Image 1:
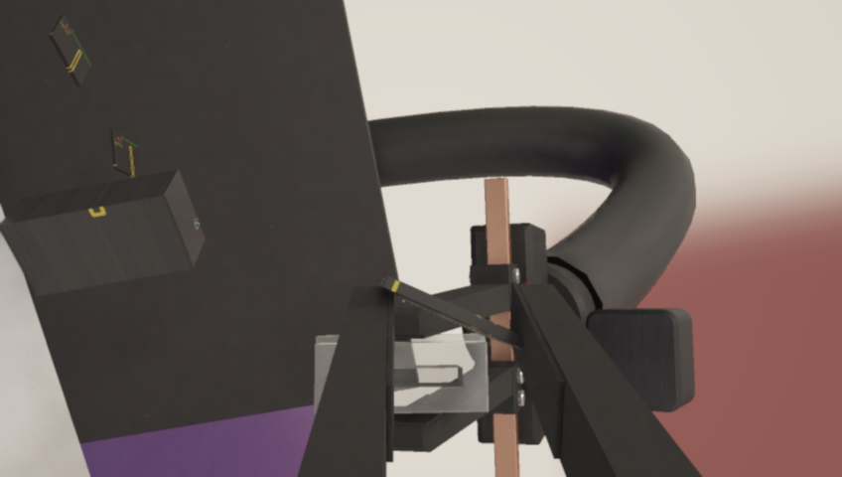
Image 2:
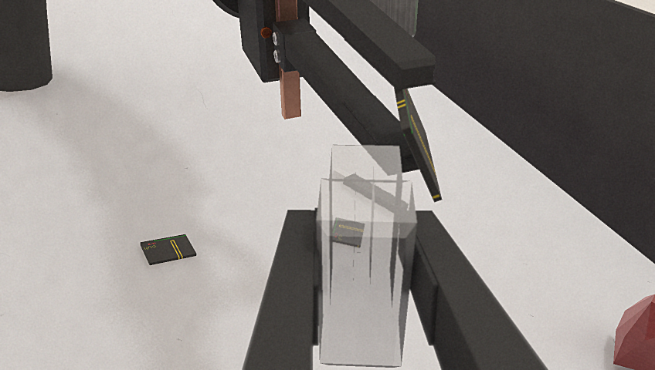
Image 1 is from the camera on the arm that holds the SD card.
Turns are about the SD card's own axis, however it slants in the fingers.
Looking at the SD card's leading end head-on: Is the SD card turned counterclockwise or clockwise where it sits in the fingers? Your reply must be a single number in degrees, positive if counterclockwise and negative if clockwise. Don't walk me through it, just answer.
24

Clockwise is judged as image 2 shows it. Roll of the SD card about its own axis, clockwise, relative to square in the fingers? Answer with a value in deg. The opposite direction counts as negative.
-24

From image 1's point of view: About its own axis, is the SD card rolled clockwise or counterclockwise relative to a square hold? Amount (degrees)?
Clockwise, 24 degrees

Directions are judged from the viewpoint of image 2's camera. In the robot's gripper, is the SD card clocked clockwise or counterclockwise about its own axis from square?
Counterclockwise
